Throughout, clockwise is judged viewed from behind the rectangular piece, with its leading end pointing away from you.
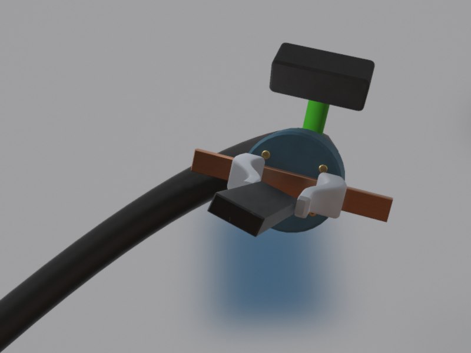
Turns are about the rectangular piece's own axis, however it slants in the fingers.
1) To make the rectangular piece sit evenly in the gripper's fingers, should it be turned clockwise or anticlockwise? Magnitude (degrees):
Clockwise, 12°

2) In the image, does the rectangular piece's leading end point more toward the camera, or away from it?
Toward

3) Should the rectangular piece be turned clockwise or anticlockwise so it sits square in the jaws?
Clockwise
